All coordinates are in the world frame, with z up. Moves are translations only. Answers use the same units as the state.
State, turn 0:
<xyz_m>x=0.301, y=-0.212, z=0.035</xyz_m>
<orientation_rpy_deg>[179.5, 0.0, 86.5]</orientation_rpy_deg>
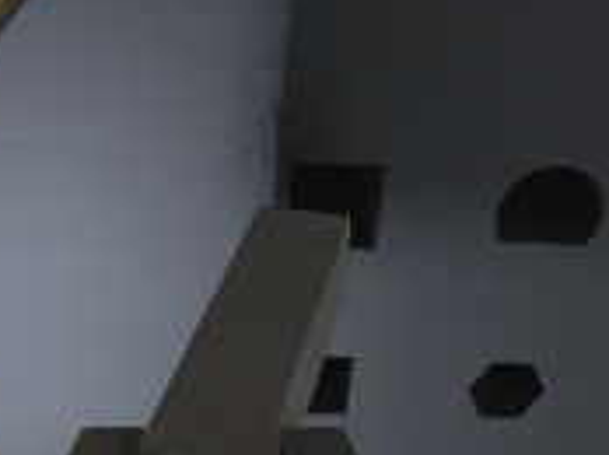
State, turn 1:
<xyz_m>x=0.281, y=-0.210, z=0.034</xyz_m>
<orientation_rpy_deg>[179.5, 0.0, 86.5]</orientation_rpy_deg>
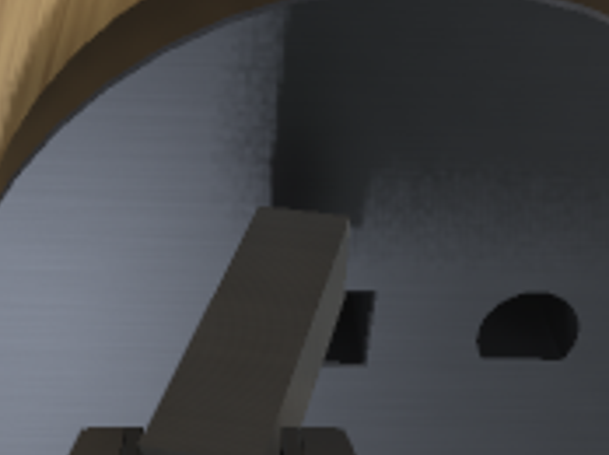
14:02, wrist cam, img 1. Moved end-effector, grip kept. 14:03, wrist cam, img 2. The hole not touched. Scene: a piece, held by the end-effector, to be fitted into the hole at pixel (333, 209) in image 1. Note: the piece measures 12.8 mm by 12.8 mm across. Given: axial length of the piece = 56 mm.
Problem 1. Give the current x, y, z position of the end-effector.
x=0.281, y=-0.210, z=0.034
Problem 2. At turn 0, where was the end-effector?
x=0.301, y=-0.212, z=0.035
